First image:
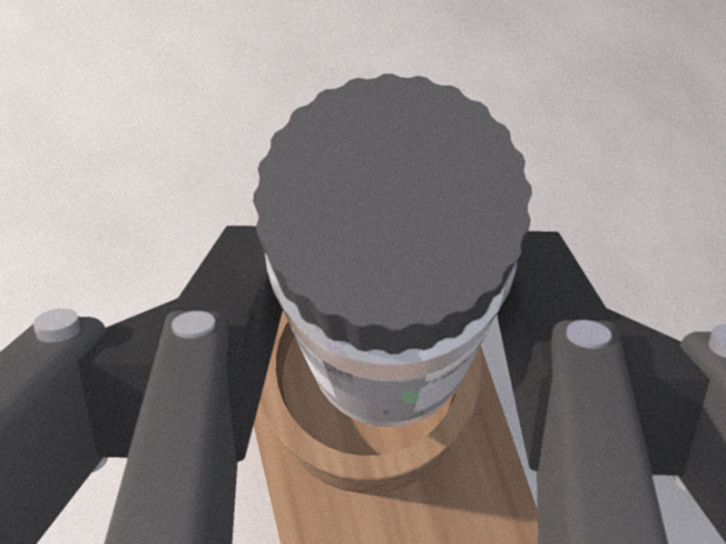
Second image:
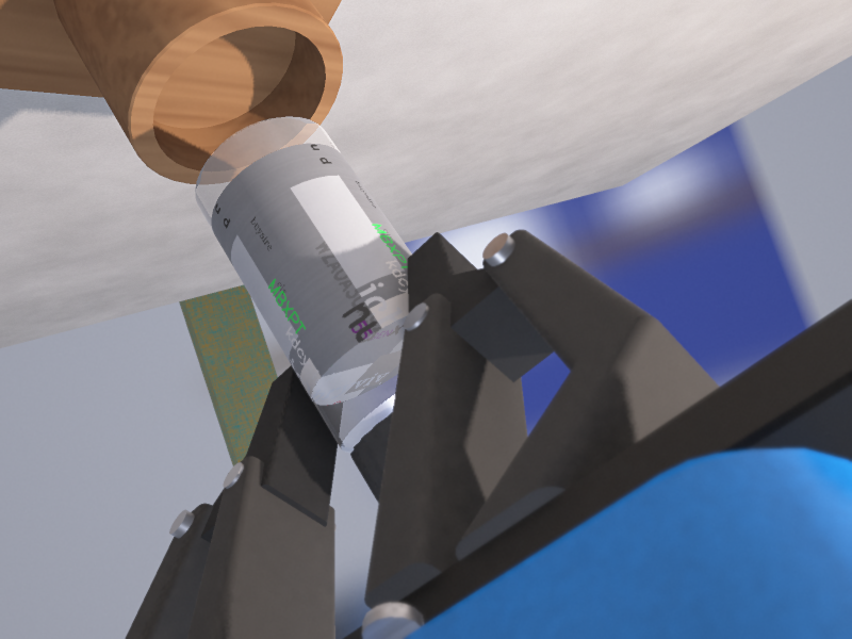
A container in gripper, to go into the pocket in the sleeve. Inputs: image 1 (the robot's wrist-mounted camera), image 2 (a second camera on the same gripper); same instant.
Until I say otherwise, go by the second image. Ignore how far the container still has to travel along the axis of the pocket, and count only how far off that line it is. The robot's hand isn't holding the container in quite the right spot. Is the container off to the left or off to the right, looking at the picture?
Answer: It's off to the left.
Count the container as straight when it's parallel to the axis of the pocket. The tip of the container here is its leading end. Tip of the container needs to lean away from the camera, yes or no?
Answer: No
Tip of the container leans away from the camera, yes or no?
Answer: Yes
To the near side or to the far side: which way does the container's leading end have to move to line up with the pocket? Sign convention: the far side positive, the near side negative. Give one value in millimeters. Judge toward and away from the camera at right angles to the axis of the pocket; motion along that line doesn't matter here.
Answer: -1
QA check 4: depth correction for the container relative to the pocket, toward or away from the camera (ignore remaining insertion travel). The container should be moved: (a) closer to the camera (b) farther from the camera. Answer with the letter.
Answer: a
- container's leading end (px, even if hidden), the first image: (388, 349)
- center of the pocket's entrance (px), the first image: (367, 361)
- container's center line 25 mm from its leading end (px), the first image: (389, 317)
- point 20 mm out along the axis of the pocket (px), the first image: (367, 337)
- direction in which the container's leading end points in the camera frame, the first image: [0.03, 0.31, 0.95]
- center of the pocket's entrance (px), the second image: (244, 105)
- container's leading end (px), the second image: (262, 167)
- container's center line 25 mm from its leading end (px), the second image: (318, 254)
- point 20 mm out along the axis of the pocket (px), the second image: (288, 171)
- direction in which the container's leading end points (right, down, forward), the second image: [-0.54, -0.79, 0.30]
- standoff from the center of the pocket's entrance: 15 mm
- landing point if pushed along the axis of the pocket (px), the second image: (230, 118)
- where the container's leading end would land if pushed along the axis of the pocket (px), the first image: (386, 366)
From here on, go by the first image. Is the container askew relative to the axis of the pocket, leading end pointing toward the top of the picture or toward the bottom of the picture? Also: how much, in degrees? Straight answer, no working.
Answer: 2° up
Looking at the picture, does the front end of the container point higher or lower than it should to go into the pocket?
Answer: higher
